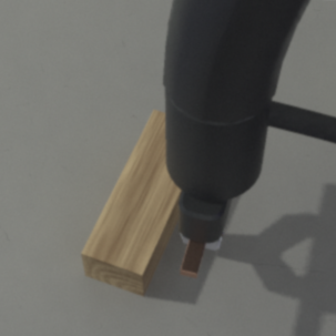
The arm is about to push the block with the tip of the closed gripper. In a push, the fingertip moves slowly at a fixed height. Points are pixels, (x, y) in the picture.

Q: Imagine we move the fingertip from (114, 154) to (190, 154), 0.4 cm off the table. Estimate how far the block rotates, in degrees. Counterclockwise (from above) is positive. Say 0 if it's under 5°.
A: -34
